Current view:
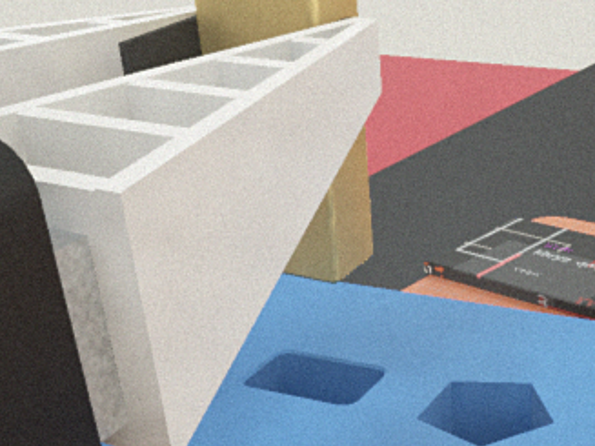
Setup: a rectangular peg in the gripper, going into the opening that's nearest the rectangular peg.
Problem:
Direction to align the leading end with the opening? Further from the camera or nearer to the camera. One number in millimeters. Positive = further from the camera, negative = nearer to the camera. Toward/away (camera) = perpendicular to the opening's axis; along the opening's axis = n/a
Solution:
3
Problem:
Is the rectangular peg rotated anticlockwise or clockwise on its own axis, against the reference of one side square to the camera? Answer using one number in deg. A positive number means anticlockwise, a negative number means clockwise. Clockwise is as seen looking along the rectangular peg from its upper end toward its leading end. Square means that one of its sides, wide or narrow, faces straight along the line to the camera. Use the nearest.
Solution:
-35
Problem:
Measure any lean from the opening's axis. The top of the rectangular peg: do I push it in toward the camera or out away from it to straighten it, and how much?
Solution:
Out away from the camera, 3 degrees
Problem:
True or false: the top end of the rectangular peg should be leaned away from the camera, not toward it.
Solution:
True
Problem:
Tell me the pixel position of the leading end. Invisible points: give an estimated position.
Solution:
[303, 261]
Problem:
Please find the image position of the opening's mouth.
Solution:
[314, 375]
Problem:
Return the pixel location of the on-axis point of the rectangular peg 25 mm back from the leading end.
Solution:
[290, 143]
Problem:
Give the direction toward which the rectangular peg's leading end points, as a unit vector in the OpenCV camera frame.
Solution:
[0.04, 0.83, 0.56]
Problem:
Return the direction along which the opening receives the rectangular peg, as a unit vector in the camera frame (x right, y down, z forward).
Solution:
[0.05, 0.86, 0.52]
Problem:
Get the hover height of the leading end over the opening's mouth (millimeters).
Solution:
29
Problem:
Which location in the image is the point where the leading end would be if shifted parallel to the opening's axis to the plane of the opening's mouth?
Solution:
[316, 382]
